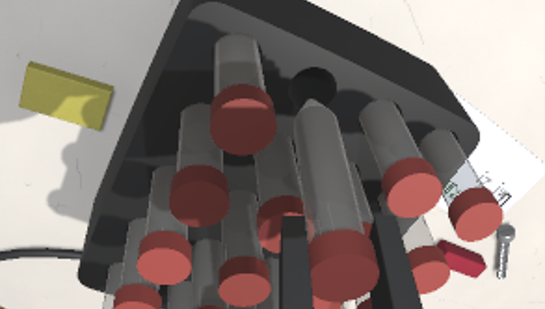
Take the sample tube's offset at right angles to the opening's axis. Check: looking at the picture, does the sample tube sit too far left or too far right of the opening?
Too far left

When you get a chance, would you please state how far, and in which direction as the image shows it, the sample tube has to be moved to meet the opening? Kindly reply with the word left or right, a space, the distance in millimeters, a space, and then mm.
right 2.0 mm

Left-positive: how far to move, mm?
-2.0 mm

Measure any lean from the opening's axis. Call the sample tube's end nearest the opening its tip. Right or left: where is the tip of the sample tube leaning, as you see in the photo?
right

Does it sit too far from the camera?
Yes.

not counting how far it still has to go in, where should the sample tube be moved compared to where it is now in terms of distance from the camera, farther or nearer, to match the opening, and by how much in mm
nearer, 4.0 mm
